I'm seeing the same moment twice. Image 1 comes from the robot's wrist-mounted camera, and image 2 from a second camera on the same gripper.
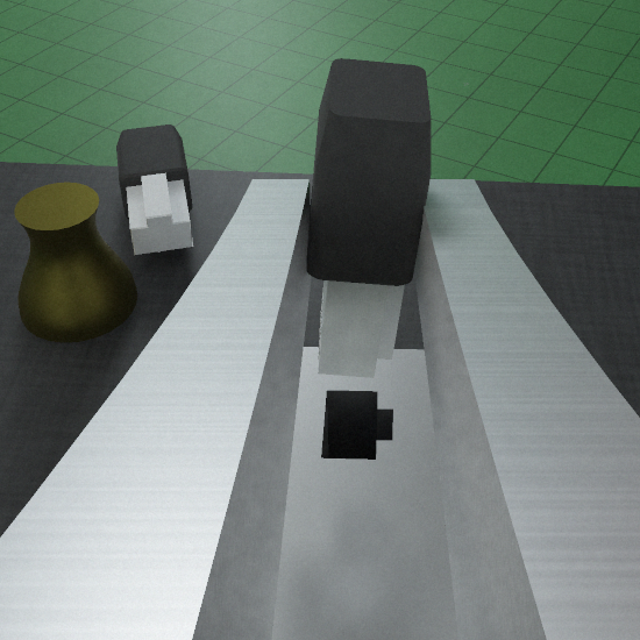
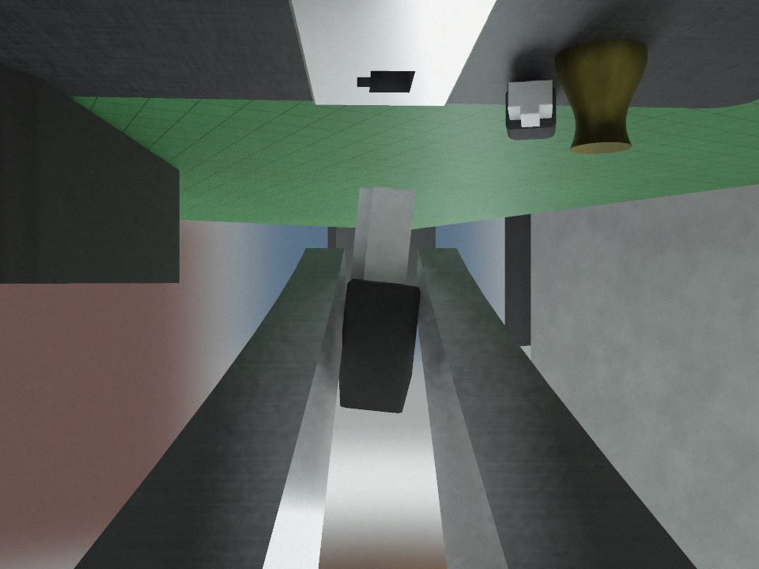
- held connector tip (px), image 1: (346, 343)
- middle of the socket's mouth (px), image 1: (350, 423)
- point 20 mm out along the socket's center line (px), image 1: (349, 315)
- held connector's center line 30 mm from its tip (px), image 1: (374, 131)
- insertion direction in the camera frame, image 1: [0.00, 0.79, 0.61]
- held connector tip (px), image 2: (393, 192)
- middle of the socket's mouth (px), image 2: (391, 82)
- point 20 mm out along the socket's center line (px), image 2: (391, 199)
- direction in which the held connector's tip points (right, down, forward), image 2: [0.10, -0.99, -0.02]
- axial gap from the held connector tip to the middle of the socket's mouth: 0.0195 m
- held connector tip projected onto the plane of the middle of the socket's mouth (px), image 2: (393, 74)
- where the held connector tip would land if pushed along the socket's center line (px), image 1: (347, 449)
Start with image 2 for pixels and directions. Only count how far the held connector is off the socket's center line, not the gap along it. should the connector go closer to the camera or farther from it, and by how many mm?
farther from the camera, 4.5 mm
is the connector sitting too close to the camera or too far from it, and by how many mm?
too close to the camera, 4.5 mm
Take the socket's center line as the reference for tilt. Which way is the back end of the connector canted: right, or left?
It's canted left.
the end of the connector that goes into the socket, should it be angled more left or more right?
left
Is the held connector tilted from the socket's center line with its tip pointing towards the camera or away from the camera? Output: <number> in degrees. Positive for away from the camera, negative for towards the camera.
-1
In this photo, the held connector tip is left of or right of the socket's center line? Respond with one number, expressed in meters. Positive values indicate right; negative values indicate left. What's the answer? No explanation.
0.0004
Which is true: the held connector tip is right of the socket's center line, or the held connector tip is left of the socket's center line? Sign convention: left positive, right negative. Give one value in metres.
-0.0004
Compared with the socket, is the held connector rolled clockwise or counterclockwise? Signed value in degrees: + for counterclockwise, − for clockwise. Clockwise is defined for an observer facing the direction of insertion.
2
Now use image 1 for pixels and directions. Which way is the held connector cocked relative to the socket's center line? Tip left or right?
left
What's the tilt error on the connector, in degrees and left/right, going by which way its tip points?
6° left
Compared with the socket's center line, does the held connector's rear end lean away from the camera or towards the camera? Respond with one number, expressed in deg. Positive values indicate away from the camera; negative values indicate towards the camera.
1
